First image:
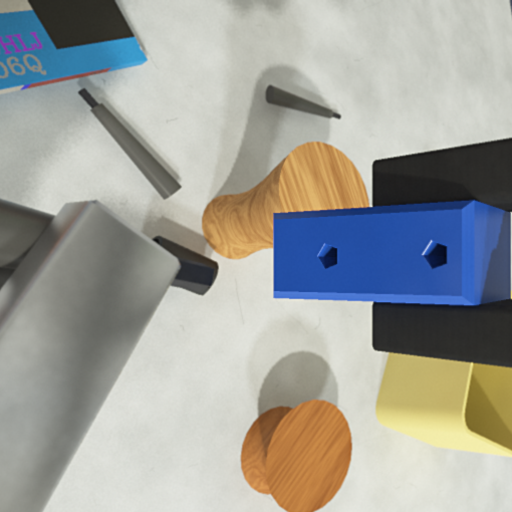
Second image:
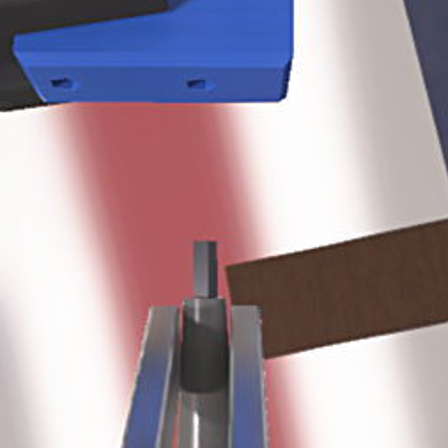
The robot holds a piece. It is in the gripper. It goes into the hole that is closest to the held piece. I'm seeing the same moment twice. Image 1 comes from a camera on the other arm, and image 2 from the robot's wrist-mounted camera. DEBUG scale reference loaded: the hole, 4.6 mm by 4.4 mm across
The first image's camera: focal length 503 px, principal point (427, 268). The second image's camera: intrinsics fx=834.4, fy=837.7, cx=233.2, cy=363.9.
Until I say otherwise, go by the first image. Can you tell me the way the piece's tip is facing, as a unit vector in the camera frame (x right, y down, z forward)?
[0.44, 0.19, 0.88]
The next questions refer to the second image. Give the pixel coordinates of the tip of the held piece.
(203, 240)
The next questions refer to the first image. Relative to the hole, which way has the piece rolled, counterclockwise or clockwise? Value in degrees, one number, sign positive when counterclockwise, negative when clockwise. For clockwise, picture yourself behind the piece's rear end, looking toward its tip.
0
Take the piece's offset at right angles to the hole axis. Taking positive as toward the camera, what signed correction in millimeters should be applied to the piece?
+0.9 mm
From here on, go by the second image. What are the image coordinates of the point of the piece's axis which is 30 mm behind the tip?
(205, 430)
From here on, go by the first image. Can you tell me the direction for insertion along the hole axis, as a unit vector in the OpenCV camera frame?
[0.44, 0.00, 0.90]
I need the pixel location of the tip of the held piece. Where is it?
(204, 277)
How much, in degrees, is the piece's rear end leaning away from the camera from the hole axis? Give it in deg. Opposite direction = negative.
1
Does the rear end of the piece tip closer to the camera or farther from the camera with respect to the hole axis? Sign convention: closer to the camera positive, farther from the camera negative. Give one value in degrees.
-1
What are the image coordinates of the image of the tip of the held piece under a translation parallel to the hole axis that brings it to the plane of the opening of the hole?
(324, 275)
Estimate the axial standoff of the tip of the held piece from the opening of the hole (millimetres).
26.4 mm
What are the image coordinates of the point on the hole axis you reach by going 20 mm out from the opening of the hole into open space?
(245, 253)
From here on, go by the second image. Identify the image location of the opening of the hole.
(200, 85)
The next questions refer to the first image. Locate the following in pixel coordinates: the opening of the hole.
(328, 256)
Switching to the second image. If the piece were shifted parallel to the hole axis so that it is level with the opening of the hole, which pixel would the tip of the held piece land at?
(205, 75)
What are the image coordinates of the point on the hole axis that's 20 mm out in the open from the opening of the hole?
(199, 206)
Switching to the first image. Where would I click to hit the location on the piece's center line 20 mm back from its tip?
(45, 243)
